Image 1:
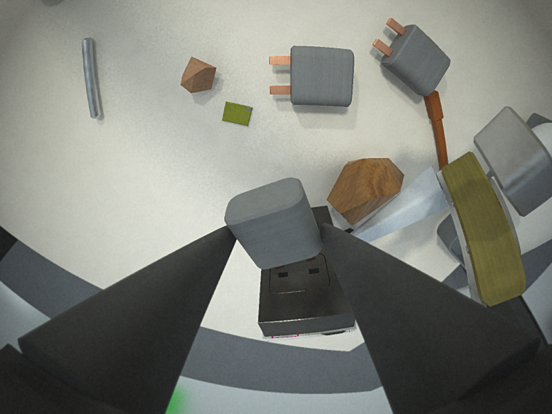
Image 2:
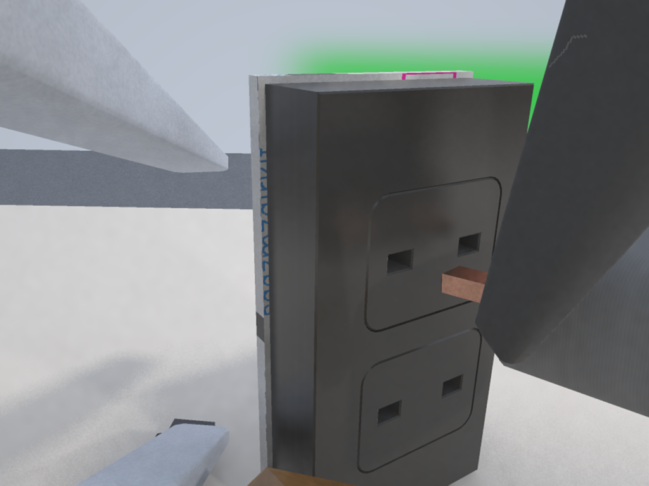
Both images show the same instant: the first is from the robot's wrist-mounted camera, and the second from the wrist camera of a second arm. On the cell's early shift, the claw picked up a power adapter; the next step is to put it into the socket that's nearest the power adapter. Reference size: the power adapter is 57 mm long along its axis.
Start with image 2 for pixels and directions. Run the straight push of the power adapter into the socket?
No. Swing the power adapter's tail end 10° down in the image and 8° toward the camera, pivoting on its tip. Shift the power adapter 1.2 mm down in the image. Then guide it straight in.
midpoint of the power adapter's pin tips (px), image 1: [295, 262]
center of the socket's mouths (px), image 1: [298, 272]
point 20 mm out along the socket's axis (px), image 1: [295, 253]
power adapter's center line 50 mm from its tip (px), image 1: [266, 208]
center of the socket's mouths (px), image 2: [436, 252]
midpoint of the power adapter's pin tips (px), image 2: [476, 264]
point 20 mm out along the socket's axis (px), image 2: [504, 283]
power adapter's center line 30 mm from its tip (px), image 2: [625, 298]
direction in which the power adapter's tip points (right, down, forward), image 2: [-0.70, -0.18, 0.69]
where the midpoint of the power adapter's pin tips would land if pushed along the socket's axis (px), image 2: [438, 248]
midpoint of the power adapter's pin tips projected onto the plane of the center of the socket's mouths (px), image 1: [297, 273]
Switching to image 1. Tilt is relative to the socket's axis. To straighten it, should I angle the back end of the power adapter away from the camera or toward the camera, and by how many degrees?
Away from the camera, 4 degrees
